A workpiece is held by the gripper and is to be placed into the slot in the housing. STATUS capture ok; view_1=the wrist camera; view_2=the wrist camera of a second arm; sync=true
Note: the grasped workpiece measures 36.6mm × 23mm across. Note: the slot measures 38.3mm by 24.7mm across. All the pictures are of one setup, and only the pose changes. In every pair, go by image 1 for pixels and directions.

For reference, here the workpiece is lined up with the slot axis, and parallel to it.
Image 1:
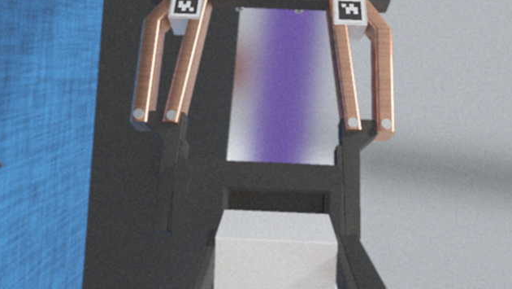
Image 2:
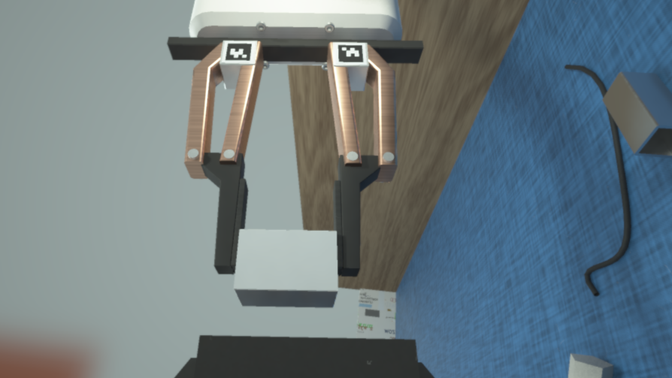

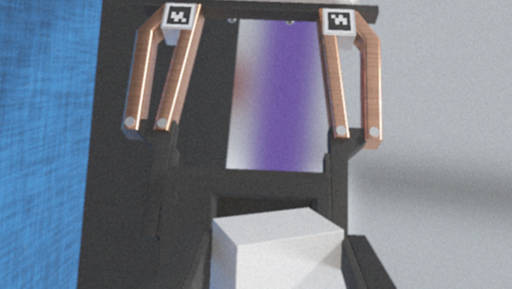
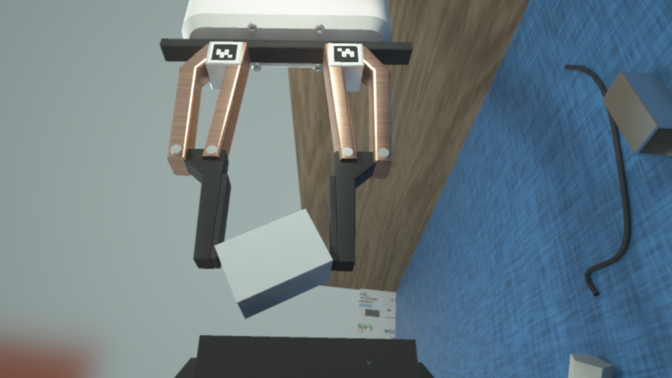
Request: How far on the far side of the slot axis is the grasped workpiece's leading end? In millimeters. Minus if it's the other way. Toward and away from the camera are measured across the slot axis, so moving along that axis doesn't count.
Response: -2.4
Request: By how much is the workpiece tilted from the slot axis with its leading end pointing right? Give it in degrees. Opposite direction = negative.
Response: -26
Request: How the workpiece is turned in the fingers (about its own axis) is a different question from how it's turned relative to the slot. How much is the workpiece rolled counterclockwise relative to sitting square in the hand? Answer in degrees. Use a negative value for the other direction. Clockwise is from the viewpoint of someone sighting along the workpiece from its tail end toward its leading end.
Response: 0
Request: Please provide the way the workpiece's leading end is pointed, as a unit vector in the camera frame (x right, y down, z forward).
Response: [-0.42, 0.01, 0.91]

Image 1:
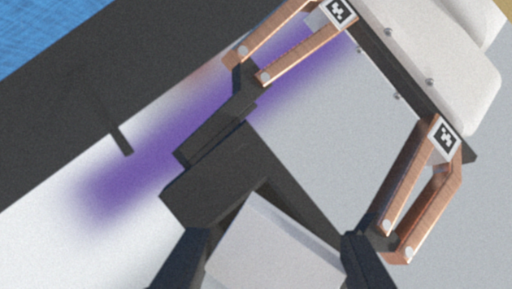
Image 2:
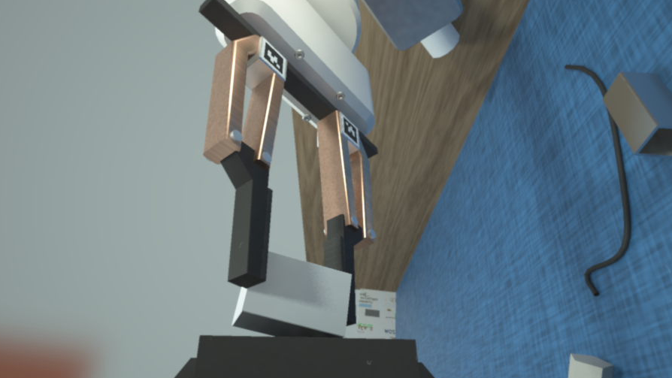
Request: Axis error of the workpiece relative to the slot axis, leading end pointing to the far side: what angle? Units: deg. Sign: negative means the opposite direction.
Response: 6
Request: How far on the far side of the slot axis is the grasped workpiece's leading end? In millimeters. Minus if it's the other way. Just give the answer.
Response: -0.4
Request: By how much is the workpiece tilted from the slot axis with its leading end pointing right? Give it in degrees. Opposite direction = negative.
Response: 7
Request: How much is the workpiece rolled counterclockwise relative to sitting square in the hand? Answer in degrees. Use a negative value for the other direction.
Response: -31
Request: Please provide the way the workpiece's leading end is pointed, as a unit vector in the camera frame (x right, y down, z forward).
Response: [0.06, 0.16, 0.99]

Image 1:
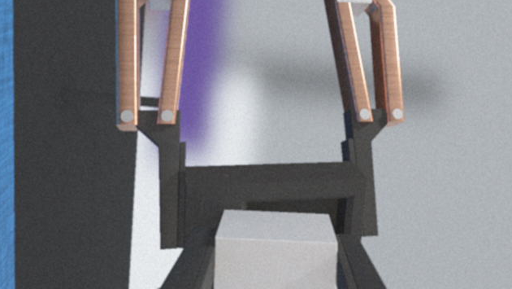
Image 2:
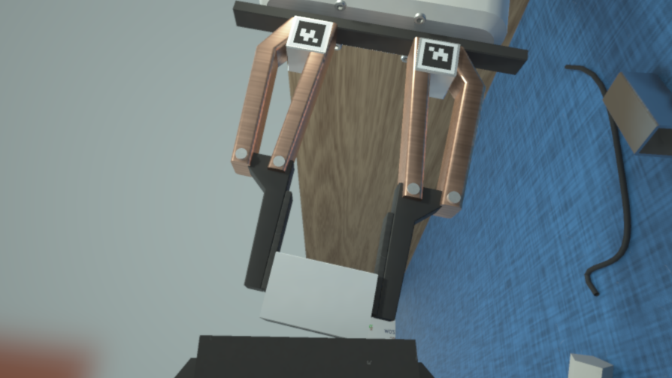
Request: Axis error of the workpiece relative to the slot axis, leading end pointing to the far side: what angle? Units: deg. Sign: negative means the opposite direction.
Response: 14
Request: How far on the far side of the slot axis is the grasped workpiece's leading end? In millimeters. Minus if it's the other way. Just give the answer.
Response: -3.6
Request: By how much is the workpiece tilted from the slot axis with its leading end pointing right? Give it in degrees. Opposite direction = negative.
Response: 7
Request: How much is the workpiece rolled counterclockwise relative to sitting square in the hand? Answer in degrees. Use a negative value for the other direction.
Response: 0
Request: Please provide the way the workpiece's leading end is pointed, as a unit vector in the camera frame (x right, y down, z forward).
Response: [0.02, 0.00, 1.00]
